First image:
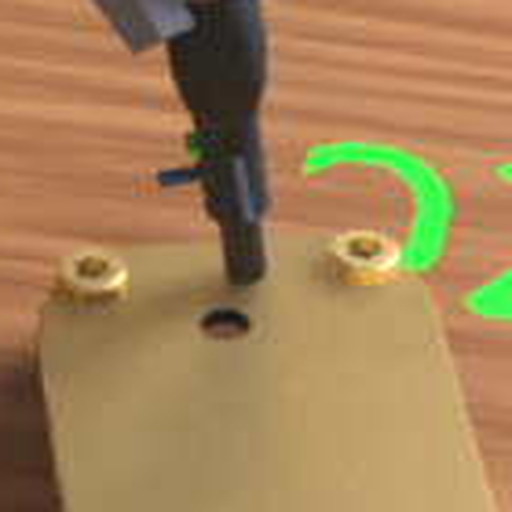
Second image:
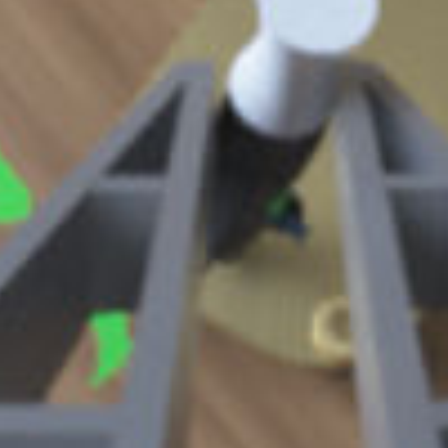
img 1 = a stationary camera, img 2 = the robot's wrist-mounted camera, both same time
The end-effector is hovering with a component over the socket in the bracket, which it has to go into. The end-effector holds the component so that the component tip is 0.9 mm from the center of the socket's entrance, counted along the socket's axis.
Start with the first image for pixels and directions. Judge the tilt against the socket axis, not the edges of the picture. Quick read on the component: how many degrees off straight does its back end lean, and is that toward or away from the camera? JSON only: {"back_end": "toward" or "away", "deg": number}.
{"back_end": "toward", "deg": 6.7}

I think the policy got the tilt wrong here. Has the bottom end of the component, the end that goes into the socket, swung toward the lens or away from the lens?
away

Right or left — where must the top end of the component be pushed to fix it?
It must be pushed to the right.

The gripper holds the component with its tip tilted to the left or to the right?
The tip is tilted to the right.

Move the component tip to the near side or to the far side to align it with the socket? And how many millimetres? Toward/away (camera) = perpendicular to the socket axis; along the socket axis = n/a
Near side, 6.3 mm

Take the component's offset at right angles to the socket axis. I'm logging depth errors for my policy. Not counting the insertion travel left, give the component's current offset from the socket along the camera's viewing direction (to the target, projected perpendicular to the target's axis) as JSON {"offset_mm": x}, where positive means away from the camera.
{"offset_mm": 6.3}

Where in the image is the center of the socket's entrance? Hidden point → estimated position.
(224, 324)

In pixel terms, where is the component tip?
(246, 272)

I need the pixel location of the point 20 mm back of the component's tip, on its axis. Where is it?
(224, 105)

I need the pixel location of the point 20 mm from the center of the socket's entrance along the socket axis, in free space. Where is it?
(227, 139)

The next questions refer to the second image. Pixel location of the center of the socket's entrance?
(281, 210)

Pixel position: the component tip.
(225, 245)

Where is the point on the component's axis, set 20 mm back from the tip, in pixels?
(255, 164)

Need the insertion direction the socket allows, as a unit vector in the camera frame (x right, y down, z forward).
[-0.02, 0.54, 0.84]

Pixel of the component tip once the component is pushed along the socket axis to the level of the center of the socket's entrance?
(225, 248)

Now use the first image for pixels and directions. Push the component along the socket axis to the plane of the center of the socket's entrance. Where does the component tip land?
(246, 280)
